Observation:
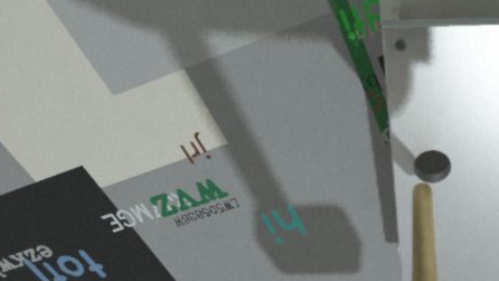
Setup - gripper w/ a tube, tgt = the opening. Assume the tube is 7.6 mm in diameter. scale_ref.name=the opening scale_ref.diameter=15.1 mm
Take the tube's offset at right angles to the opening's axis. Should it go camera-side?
Yes.
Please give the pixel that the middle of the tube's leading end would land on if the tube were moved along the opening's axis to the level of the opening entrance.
(421, 174)
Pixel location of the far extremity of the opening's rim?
(432, 182)
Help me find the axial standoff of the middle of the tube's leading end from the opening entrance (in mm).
12.1 mm
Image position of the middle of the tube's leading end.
(422, 191)
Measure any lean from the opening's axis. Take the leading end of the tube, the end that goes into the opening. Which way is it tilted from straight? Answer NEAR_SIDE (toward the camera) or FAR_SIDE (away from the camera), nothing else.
FAR_SIDE
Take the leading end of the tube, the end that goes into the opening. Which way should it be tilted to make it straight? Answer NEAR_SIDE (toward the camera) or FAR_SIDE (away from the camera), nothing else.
NEAR_SIDE
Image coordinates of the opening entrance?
(432, 167)
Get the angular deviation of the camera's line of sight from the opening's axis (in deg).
32.7°
